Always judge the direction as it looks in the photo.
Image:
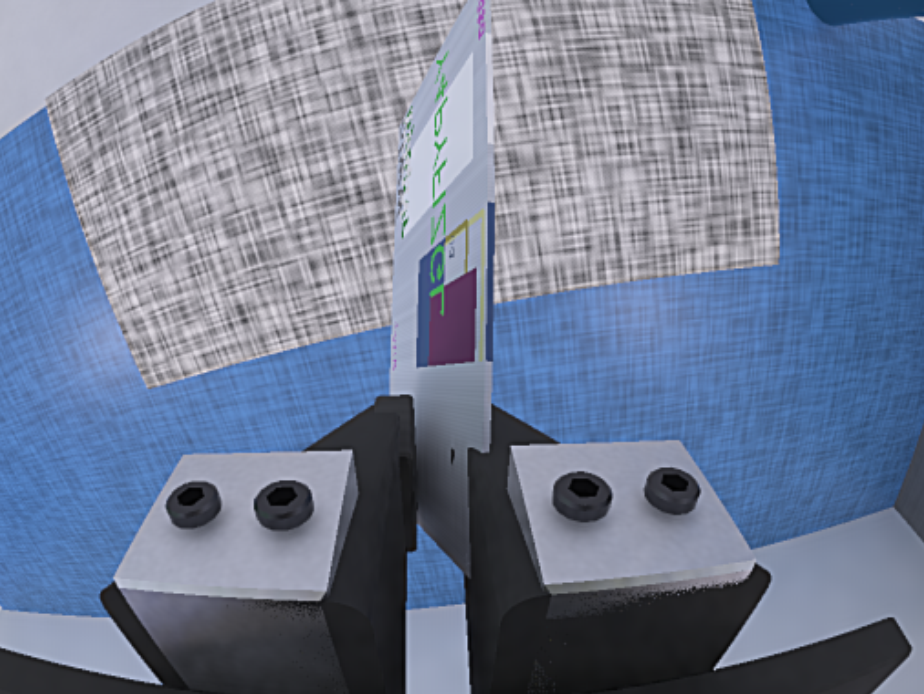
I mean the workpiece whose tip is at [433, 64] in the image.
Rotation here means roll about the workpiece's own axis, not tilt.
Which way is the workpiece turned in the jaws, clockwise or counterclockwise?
clockwise
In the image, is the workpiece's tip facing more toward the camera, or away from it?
away
